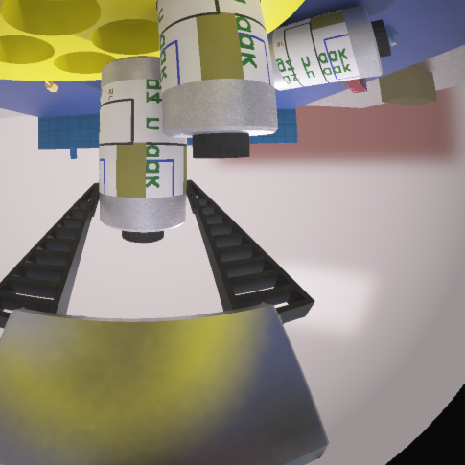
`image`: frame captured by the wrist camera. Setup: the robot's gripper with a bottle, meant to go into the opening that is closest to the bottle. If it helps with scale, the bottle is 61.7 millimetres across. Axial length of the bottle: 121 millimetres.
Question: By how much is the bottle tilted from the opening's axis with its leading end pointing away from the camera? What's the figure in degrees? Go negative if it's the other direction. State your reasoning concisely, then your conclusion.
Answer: If it were straight, the bottle would be seen about 72° from end-on
It's seen about 70° from end-on
Its rear end leans 72 - 70 = 2° nearer to the camera, so its leading end points further from the camera
So: 2

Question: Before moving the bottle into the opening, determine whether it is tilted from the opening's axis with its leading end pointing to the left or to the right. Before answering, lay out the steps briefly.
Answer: Leading end at (143,70)
50 mm back along its center line: (143,138)
If it were straight, that would be at (145,138)
The difference has a component of 2.0 px to the left
At about 1.41 px/mm, that's 2.0 / 1.41 = 1.4 mm
Its rear end leans asin(1.4 / 50) = 2° that way, so its leading end points to the right
So: Right

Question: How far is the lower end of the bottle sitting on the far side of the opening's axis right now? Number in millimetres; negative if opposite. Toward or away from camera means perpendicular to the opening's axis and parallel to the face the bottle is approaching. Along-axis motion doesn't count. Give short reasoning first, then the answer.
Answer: Leading end at (143,70), opening at (132,39)
Gap along the axis ≈ 26.2 mm
Pushed straight in, it lands at (142,39)
Its miss has a component of 0.3 px further from the camera
Scale that way ≈ 0.55 px/mm
Offset = 0.3 / 0.55 = 0.5 mm
So: 0.5
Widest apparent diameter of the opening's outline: 83 px
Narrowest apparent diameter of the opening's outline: 35 px
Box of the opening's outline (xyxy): [91, 19, 174, 54]
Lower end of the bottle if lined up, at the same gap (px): (133,70)
